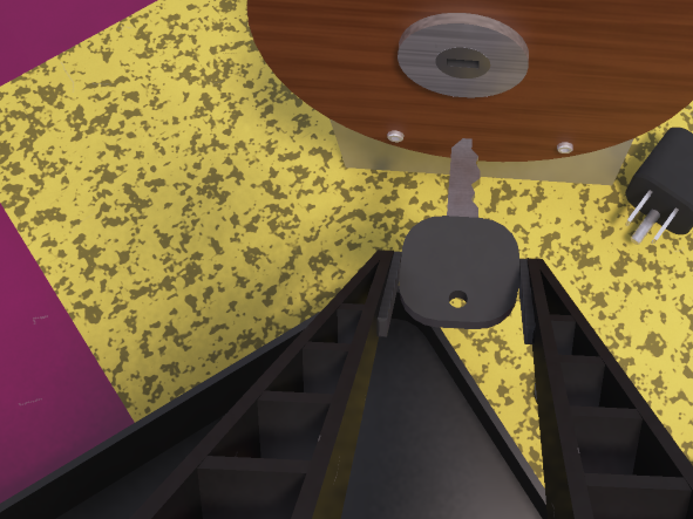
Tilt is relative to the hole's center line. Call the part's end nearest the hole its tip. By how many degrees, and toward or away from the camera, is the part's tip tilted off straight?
10 degrees, away from the camera.
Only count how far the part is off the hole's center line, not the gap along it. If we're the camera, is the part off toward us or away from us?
away from us
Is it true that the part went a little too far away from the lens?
Yes
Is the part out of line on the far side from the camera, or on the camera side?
On the far side from the camera, 6.5 mm.
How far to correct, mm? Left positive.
2.5 mm
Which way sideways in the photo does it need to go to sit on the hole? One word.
left
